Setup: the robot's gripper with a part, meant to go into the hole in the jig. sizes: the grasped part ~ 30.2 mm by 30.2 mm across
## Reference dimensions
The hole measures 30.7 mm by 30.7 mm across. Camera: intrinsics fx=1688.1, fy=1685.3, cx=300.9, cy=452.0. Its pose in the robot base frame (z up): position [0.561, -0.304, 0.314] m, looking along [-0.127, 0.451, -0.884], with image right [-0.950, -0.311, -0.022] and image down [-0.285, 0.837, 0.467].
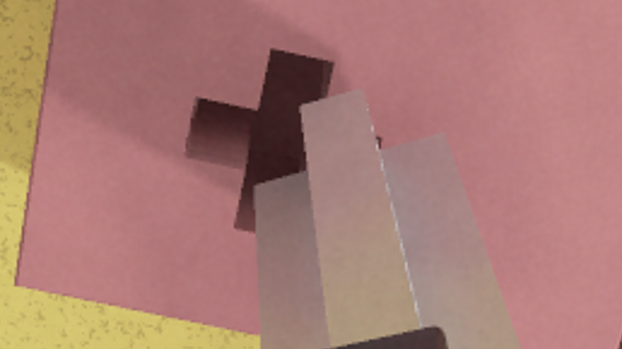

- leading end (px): [356, 185]
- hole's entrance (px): [282, 147]
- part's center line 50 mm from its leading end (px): [382, 319]
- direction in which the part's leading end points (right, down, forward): [-0.04, -0.49, 0.87]
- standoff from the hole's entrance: 12 mm
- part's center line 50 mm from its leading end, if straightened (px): [358, 311]
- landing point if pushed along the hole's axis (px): [355, 161]
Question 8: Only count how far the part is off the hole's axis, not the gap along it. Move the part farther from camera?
No
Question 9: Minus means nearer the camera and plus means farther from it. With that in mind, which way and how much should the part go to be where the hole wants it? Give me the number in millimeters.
-2 mm
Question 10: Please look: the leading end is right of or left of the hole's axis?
right
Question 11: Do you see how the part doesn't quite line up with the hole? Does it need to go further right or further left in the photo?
It needs to go further left.
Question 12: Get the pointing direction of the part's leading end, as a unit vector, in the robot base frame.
[0.06, 0.00, -1.00]
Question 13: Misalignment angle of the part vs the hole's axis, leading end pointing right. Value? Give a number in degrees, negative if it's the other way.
-4
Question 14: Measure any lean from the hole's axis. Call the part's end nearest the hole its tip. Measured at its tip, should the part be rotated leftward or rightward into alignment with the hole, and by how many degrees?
Rightward, 4°
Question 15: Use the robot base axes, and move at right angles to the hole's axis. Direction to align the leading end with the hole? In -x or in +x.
+x
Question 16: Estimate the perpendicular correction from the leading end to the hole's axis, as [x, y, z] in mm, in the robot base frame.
[11.9, 1.5, 0.0]
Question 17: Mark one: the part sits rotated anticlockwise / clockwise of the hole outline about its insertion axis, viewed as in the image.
anticlockwise
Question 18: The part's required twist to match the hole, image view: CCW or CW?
CW
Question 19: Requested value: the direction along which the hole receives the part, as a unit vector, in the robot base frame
[0.00, 0.00, -1.00]
